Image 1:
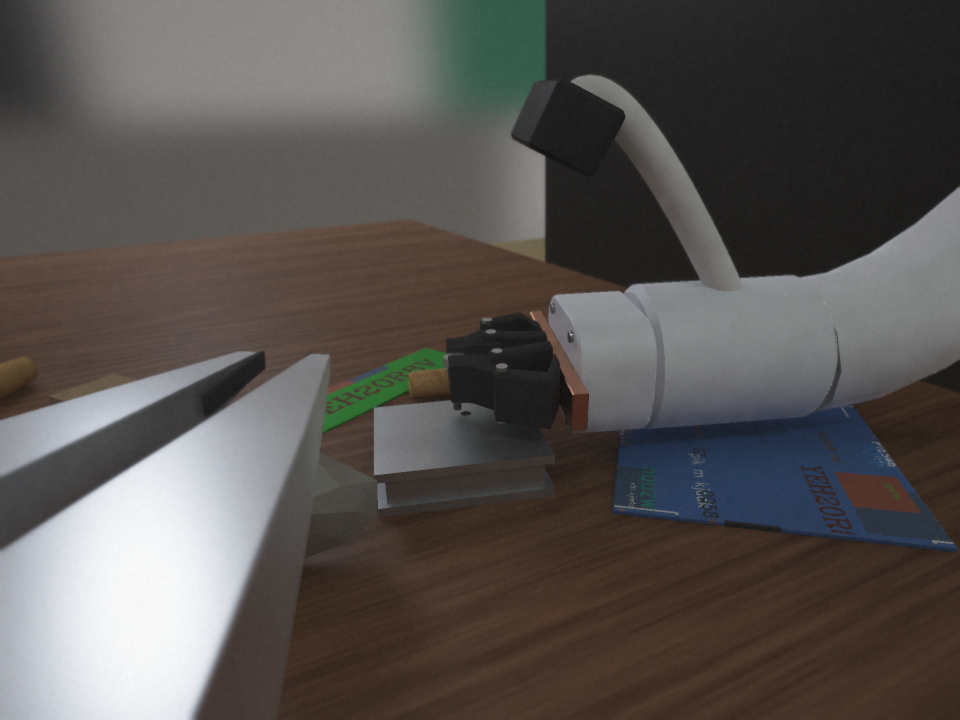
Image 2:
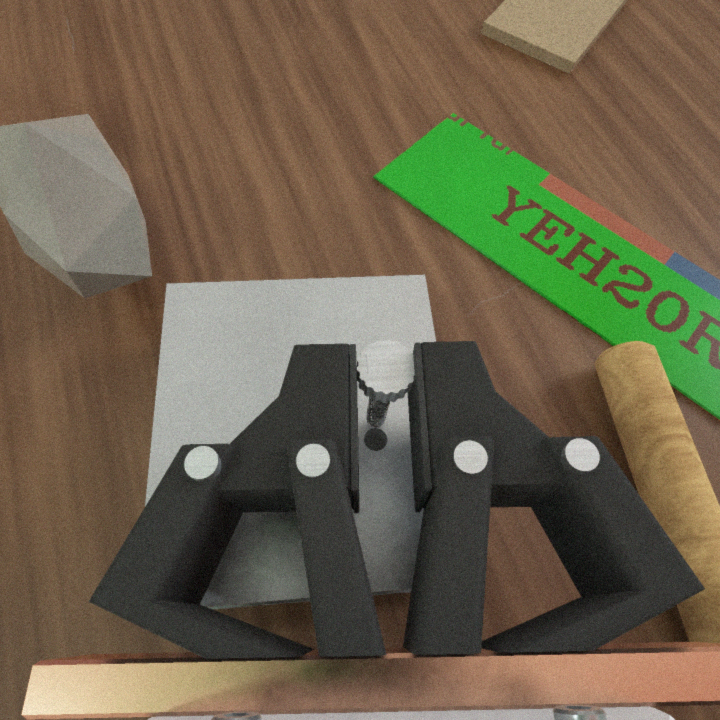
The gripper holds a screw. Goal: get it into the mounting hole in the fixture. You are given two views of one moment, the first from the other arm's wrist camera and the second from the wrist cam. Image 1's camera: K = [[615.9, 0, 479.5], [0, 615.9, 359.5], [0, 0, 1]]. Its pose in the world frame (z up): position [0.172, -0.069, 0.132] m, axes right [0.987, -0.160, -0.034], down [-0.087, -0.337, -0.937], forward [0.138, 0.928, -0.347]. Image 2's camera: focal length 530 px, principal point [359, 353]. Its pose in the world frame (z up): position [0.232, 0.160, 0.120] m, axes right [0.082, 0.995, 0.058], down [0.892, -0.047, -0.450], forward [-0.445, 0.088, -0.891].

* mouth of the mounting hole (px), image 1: [465, 413]
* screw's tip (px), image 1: [457, 408]
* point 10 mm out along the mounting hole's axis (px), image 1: [464, 392]
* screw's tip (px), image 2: [375, 418]
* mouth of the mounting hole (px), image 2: [375, 439]
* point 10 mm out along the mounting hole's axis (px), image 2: [380, 422]
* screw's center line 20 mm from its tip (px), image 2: [384, 376]
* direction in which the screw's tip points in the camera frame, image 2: [-0.05, 0.45, 0.89]
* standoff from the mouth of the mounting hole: 2.5 mm
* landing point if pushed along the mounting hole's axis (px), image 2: [374, 422]
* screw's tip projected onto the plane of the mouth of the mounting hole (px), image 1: [457, 414]
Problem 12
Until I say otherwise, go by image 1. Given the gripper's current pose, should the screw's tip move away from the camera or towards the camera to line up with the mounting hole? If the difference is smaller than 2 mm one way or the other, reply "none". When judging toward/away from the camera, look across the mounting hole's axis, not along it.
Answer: none
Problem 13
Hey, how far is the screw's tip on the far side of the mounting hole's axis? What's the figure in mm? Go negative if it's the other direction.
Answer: -0.3
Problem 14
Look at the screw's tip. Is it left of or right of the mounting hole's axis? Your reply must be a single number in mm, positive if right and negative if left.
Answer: -3.6
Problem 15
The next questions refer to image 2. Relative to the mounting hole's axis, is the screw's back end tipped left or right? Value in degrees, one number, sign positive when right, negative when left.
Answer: 0
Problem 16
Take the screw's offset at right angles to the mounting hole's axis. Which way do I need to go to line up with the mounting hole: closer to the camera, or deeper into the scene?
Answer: Closer to the camera.
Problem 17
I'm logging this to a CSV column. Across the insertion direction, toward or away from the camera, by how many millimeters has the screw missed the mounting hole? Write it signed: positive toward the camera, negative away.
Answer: -3.4
